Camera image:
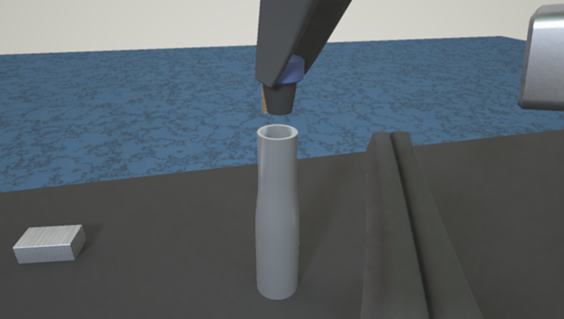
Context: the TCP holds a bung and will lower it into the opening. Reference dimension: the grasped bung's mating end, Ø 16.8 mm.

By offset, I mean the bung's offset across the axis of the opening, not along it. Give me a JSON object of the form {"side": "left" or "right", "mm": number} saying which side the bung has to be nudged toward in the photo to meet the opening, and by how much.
{"side": "left", "mm": 1.0}
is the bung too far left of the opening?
no
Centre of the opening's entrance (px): (277, 131)
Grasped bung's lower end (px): (279, 111)
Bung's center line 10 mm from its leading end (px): (279, 91)
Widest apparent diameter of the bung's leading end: 25 px
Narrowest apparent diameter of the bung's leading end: 8 px
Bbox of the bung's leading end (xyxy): [267, 107, 292, 115]
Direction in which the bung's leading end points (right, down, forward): [-0.01, 0.90, 0.44]
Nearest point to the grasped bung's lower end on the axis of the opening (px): (277, 110)
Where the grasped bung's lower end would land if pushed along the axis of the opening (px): (279, 132)
